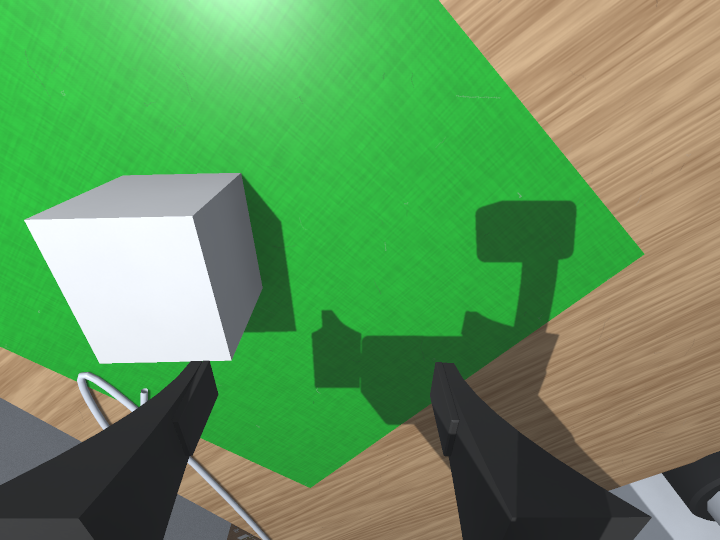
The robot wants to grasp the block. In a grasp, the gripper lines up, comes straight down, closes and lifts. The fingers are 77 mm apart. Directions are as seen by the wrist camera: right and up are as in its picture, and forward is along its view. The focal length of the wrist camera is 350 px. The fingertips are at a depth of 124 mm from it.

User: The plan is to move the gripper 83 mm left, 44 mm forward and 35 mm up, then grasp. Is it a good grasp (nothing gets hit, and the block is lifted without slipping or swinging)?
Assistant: Yes
